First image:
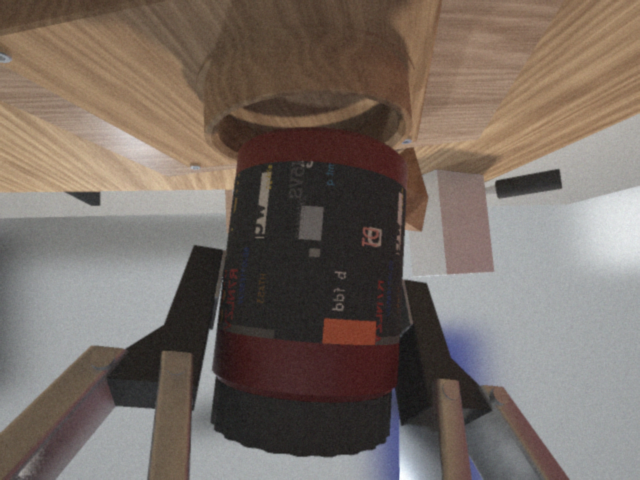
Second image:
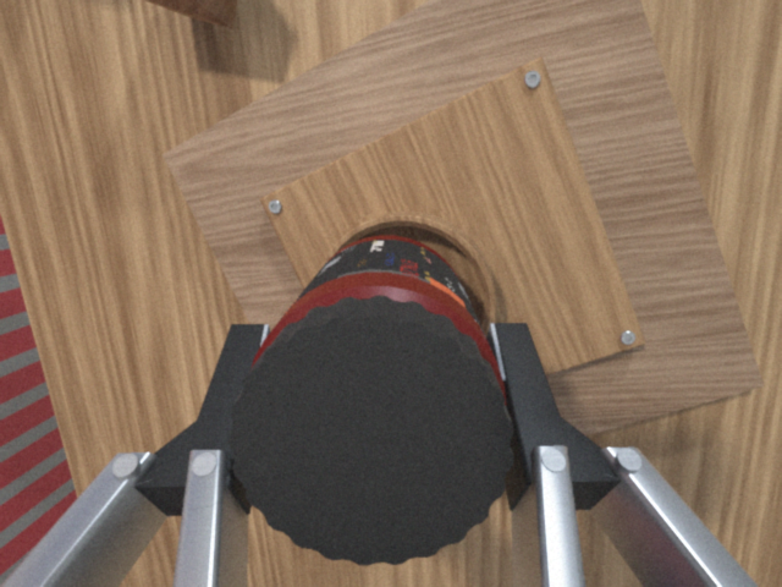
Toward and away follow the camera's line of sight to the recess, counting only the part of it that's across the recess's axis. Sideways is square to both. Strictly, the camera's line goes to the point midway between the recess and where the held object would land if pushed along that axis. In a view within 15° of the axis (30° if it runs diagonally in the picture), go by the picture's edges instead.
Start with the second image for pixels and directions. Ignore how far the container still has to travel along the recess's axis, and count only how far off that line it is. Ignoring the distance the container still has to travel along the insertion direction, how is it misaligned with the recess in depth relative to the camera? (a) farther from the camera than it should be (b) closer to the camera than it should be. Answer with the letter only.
a
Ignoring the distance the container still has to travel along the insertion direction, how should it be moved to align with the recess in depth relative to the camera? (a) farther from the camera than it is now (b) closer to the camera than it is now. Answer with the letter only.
b
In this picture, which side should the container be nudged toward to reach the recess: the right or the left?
It should be nudged toward the right.
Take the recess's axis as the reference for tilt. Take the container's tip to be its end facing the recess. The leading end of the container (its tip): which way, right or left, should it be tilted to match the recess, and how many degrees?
Right, 8°
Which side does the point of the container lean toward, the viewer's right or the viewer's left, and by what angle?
The viewer's left, 8°
